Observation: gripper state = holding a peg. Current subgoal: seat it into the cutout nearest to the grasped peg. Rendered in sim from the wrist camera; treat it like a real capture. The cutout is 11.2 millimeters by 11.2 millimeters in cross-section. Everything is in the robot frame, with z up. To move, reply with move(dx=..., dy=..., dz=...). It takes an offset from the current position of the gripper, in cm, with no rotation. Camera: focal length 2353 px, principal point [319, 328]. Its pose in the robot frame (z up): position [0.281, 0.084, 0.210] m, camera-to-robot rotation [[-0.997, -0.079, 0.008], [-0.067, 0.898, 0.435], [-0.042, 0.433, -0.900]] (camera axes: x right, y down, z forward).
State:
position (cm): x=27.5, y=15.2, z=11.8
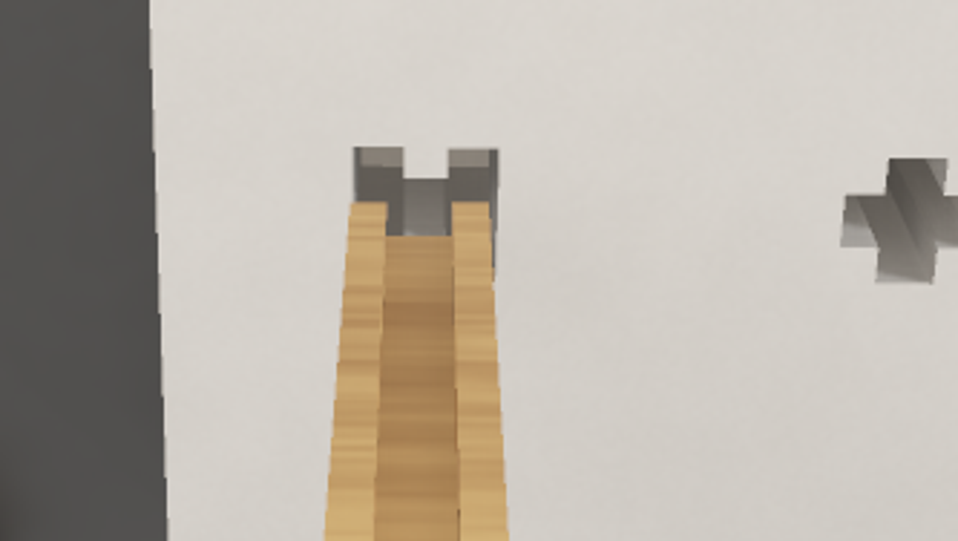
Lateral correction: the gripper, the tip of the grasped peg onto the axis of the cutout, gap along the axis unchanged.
move(dx=-0.1, dy=0.2, dz=0.0)
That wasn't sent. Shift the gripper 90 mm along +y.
move(dx=0.0, dy=9.0, dz=0.0)
